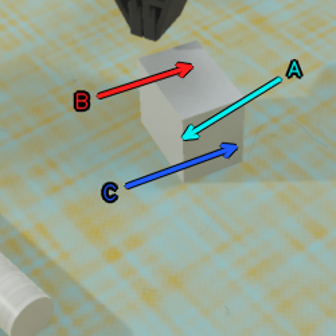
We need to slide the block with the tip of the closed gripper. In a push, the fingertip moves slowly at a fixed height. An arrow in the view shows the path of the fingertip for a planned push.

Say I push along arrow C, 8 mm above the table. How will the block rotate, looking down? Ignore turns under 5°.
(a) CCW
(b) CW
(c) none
a
